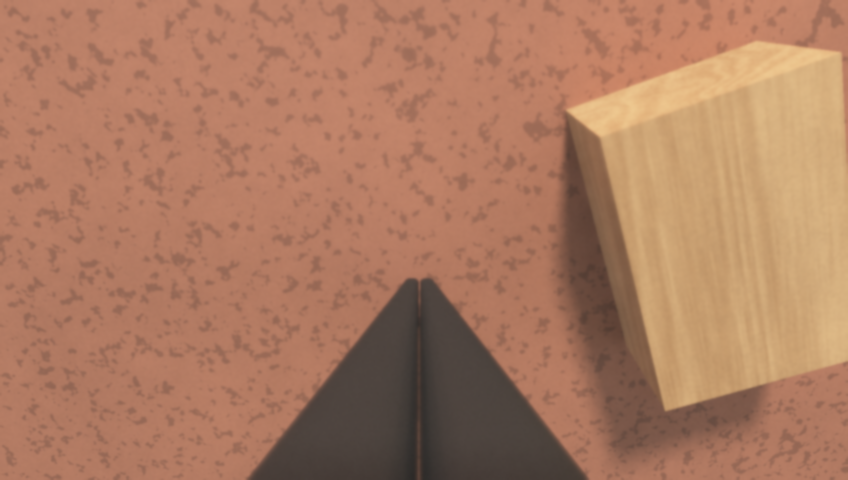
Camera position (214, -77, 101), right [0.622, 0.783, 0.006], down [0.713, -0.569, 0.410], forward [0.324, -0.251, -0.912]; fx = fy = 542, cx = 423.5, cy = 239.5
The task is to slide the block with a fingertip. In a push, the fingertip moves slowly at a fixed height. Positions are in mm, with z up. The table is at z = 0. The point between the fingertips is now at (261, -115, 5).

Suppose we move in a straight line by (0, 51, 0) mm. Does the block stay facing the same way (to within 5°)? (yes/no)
no

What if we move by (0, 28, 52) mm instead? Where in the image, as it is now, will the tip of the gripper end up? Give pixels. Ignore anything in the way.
(625, 429)
